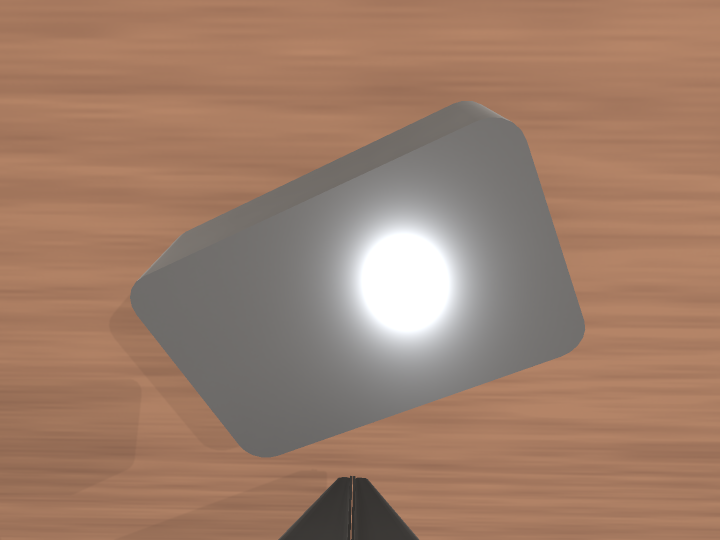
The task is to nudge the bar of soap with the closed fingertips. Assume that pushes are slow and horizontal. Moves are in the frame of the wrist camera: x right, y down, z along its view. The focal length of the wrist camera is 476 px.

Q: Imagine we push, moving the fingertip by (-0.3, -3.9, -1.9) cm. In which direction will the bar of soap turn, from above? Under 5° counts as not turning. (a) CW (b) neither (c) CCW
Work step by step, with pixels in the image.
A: The push goes from (352, 484) to (337, 354).
In the image, it goes mostly up.
The center of mass is at (360, 290). Projected to the push's height, it's at (360, 297).
The push's line passes left of the center of mass.
Pushing up, left of the center of mass, turns it clockwise.
Answer: a
